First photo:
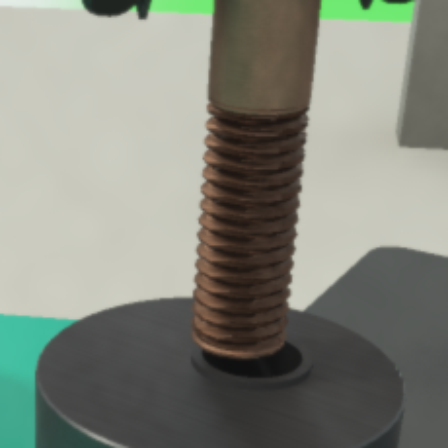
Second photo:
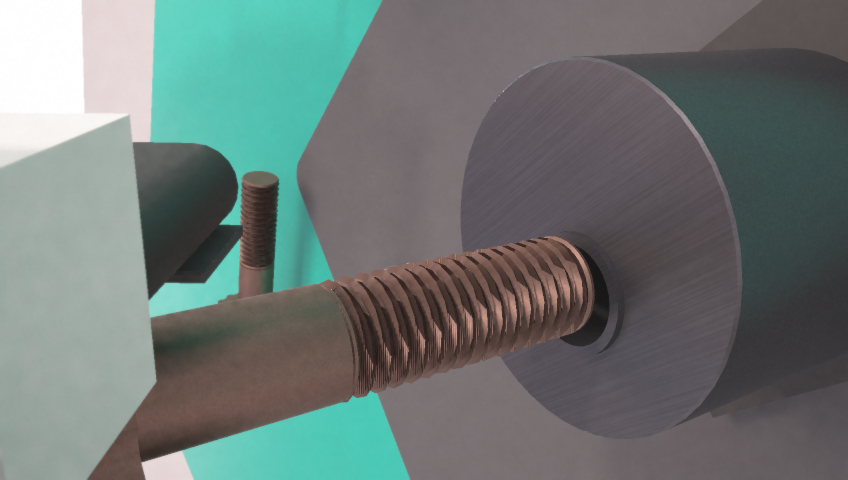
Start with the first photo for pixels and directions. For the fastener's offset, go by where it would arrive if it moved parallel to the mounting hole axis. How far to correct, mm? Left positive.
-3.2 mm

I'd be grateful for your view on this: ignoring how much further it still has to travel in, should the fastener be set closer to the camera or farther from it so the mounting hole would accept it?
farther

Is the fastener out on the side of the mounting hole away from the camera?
No

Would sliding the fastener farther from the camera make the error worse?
No
